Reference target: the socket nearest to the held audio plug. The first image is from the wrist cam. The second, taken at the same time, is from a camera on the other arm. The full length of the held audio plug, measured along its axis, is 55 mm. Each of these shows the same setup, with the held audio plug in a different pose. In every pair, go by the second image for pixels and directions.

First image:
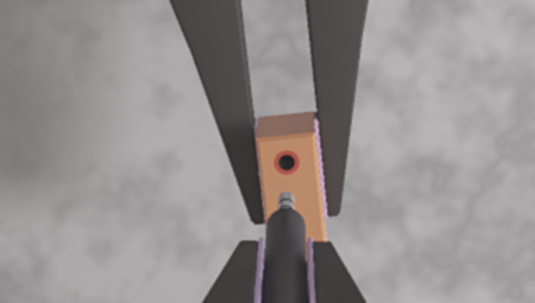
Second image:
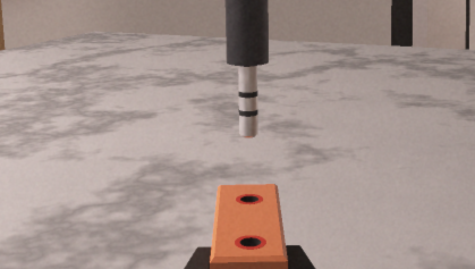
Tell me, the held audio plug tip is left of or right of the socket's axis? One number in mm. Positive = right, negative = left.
0

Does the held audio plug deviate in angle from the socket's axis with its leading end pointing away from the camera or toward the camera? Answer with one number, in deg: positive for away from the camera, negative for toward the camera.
0.0

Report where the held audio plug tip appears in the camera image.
[248, 136]

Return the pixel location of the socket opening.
[250, 242]

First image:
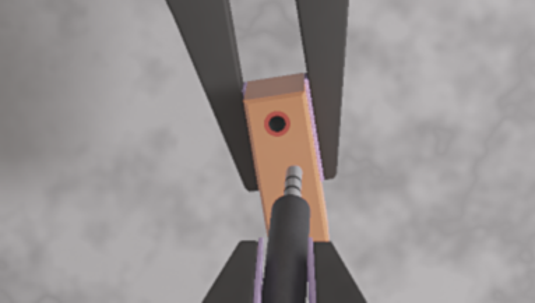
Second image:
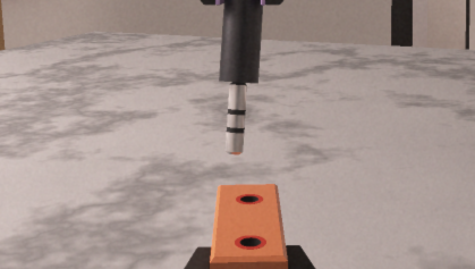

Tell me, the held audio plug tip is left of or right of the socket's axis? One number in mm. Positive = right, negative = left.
-3

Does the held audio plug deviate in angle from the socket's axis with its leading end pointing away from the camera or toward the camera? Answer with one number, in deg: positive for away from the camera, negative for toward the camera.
-11.4

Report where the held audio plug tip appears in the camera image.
[233, 153]

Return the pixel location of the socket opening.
[250, 242]

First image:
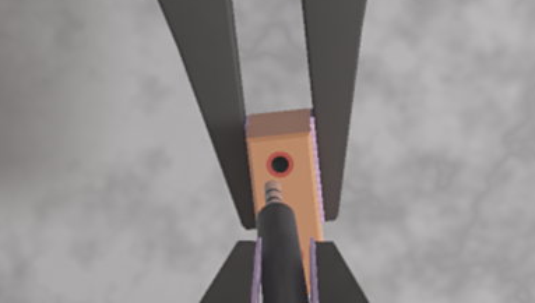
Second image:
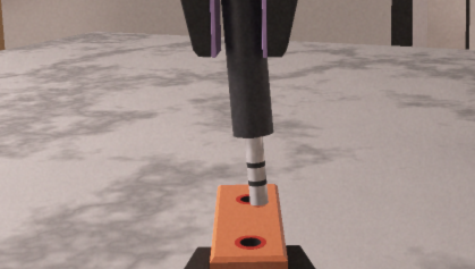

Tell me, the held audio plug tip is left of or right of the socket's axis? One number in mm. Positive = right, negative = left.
2

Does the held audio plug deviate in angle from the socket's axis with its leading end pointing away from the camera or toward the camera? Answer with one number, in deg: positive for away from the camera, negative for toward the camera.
-4.5

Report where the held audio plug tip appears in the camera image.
[259, 205]

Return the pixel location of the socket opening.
[250, 242]

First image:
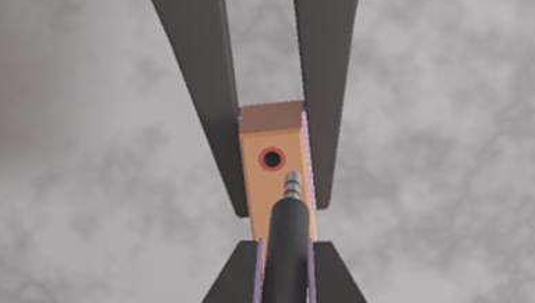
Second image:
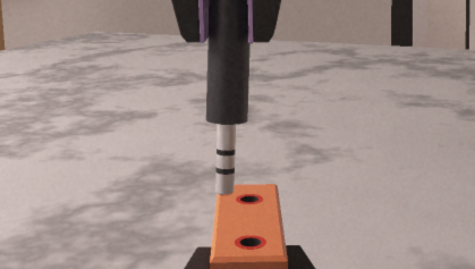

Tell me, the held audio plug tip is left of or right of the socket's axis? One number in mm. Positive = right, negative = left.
-5

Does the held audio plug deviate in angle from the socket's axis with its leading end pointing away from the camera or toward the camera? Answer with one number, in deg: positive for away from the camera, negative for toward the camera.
-3.6

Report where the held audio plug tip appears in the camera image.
[224, 193]

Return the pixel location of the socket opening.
[250, 242]
